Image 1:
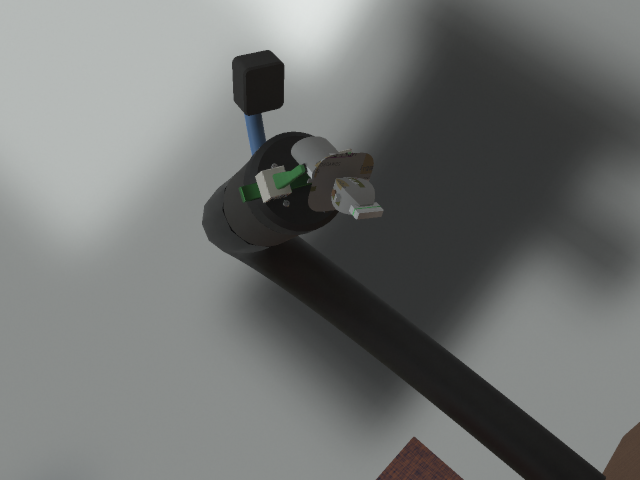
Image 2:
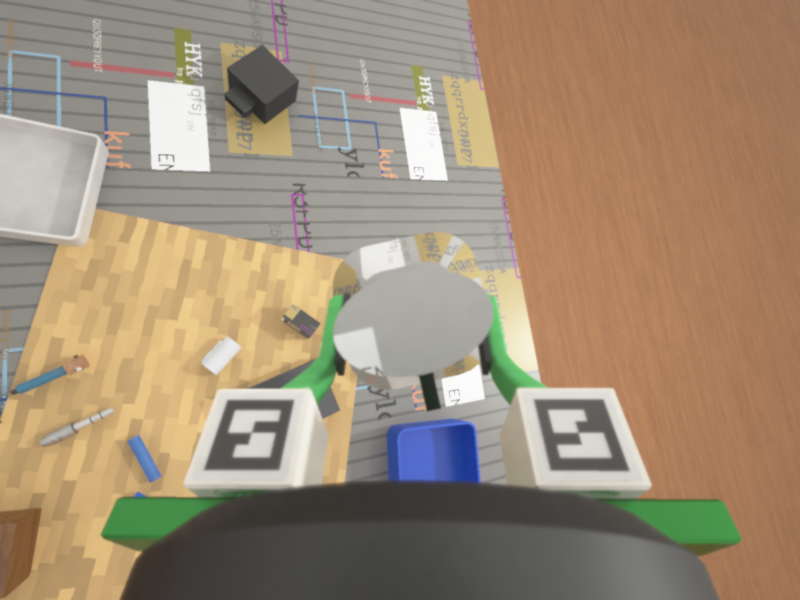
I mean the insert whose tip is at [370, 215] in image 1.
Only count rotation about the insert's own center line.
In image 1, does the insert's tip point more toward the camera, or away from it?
Toward
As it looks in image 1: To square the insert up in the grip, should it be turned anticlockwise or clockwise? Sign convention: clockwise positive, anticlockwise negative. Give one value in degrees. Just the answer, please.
-12
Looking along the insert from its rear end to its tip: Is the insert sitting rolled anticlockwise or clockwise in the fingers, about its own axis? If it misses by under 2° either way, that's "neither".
Anticlockwise
